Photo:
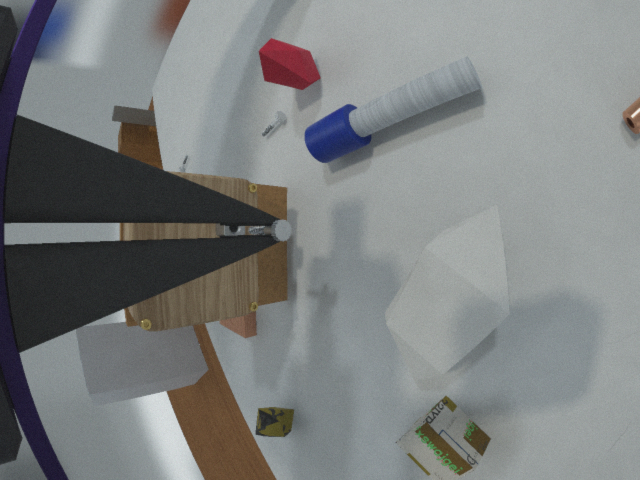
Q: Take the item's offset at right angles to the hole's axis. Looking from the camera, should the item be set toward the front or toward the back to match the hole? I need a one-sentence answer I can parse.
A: It should be set toward the front.

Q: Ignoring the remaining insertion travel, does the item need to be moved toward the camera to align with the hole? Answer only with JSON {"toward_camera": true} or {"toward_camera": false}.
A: {"toward_camera": true}

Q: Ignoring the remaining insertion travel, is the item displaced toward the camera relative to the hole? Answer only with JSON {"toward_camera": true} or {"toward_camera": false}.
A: {"toward_camera": false}

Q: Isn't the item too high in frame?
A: No
